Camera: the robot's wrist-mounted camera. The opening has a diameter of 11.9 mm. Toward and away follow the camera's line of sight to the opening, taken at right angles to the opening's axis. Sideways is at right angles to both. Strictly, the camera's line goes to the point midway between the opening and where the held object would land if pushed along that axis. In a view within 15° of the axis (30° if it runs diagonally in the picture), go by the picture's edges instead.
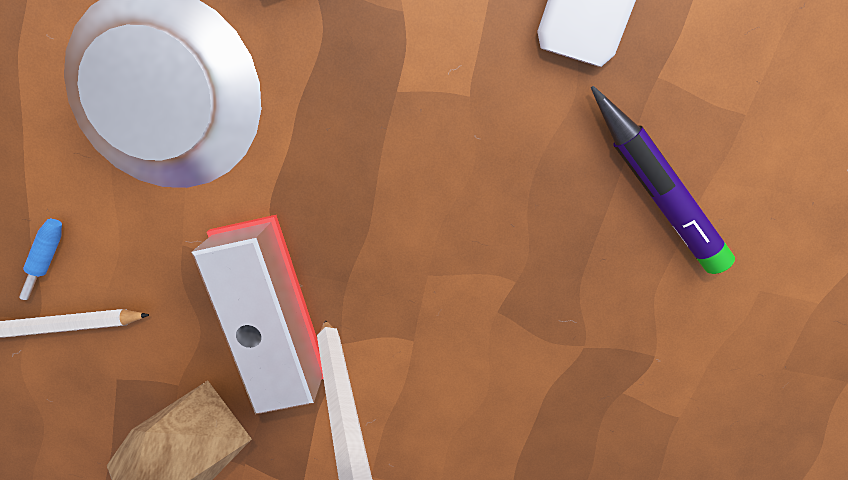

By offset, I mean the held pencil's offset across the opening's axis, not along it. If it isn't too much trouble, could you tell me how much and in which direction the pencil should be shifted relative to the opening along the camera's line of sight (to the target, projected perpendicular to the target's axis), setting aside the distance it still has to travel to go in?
35.9 mm away from the camera

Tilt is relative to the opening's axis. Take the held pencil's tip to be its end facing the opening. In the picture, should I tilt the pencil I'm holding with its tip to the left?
No

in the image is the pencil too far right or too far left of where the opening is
too far right

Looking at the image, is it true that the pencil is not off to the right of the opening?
No

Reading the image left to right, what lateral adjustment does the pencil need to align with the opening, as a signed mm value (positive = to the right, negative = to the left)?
-26.6 mm
